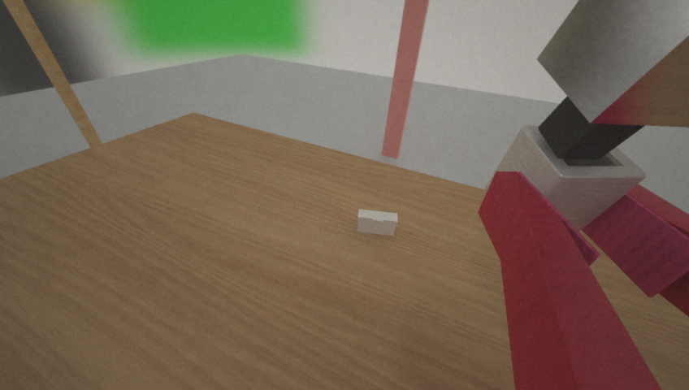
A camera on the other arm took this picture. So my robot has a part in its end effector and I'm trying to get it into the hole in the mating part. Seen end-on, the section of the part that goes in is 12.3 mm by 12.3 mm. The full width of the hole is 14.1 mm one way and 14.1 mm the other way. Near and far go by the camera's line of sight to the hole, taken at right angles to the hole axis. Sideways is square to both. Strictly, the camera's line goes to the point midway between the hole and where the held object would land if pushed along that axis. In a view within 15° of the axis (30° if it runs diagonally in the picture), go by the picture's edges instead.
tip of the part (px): [565, 144]
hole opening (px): [579, 148]
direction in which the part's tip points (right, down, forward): [-0.09, 0.55, 0.83]
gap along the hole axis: 1.4 mm
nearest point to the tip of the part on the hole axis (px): [582, 144]
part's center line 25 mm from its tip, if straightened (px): [640, 51]
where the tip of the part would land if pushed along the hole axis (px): [562, 147]
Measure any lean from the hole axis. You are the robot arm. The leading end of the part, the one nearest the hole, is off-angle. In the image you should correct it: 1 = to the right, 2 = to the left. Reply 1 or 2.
1
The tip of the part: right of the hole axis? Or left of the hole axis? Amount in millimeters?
left, 3.2 mm
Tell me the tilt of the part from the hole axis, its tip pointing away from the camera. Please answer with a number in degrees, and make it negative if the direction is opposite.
2
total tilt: 9 degrees
